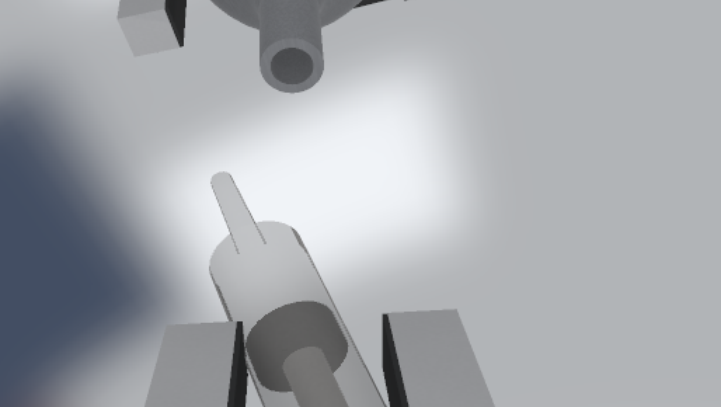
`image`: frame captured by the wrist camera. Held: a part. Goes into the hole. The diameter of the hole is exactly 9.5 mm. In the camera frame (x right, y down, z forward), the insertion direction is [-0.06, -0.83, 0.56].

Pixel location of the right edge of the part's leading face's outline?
[231, 178]
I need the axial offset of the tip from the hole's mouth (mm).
32.9
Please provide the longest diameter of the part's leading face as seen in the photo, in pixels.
22
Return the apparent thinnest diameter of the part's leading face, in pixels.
17
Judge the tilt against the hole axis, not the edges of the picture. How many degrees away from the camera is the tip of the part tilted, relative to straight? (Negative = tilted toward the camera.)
4°
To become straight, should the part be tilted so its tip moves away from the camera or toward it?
It should be tilted so its tip moves toward the camera.
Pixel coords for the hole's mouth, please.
[292, 66]
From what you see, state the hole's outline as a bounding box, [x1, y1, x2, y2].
[270, 47, 313, 84]
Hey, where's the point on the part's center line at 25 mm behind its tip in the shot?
[260, 267]
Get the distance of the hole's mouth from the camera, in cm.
19.0 cm
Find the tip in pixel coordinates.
[221, 180]
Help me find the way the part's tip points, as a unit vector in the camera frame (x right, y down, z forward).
[-0.36, -0.75, 0.56]
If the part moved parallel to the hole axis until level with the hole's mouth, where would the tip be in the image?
[223, 74]
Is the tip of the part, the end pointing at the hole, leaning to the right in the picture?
No
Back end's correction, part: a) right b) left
b
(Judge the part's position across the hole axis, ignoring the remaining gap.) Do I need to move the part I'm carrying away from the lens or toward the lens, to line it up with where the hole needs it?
I need to move it toward the lens.
